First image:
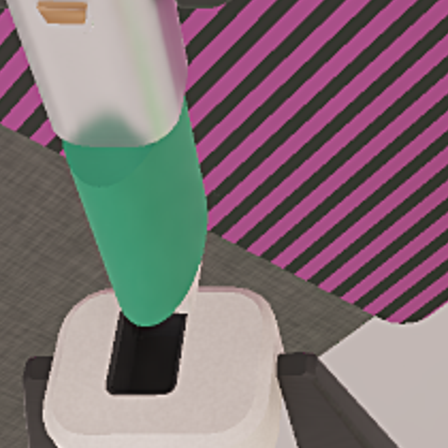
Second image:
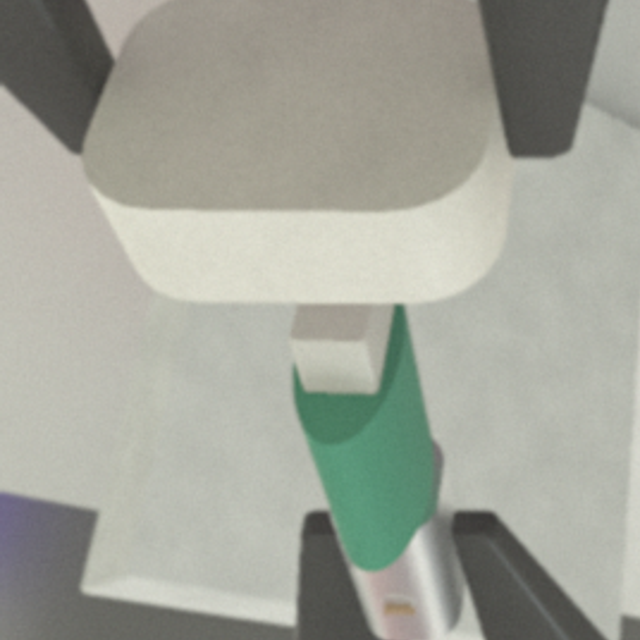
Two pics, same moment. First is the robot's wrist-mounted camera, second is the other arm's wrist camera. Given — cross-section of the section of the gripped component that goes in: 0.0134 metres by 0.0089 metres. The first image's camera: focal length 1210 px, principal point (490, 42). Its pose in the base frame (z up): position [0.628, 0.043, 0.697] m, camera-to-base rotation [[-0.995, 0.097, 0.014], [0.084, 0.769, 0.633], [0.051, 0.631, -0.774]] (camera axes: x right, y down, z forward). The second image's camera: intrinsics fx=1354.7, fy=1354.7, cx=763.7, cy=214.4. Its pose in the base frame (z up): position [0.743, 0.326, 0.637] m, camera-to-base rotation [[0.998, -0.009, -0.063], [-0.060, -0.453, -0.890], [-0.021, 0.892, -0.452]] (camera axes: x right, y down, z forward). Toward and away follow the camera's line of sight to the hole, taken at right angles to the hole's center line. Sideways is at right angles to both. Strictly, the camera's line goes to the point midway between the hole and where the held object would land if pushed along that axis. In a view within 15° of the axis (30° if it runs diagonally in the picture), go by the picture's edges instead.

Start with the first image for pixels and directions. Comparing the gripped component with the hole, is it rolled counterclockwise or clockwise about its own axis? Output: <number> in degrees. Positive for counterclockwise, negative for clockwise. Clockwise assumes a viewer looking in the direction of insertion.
0
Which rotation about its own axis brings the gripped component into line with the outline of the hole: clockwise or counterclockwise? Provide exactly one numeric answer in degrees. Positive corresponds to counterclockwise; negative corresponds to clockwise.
0
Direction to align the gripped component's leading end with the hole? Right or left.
left
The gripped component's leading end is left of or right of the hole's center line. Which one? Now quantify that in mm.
right, 8 mm
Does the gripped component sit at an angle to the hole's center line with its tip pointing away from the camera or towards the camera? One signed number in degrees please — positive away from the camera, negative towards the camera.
+2
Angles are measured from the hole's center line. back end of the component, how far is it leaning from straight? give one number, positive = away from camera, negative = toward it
-2°
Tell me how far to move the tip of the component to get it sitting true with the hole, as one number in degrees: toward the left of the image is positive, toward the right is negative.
-3°
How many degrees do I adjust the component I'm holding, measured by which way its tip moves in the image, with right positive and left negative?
3°
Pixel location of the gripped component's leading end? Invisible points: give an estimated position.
(170, 274)
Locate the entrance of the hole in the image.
(147, 348)
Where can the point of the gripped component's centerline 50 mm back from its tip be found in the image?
(115, 74)
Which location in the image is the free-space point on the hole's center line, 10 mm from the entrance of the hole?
(134, 321)
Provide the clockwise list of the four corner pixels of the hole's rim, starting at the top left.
(124, 308), (183, 308), (170, 390), (109, 390)
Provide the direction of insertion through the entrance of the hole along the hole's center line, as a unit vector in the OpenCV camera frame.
[-0.02, 0.63, 0.77]
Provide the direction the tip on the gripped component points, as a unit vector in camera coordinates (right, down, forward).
[-0.07, 0.63, 0.77]
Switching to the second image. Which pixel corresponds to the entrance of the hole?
(363, 183)
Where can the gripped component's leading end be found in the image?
(336, 295)
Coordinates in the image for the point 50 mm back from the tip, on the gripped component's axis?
(389, 491)
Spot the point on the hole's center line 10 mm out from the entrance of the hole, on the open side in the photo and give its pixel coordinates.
(381, 241)
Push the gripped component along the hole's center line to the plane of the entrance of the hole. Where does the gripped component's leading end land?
(290, 171)
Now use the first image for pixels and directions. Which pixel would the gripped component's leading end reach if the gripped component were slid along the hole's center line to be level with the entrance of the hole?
(196, 339)
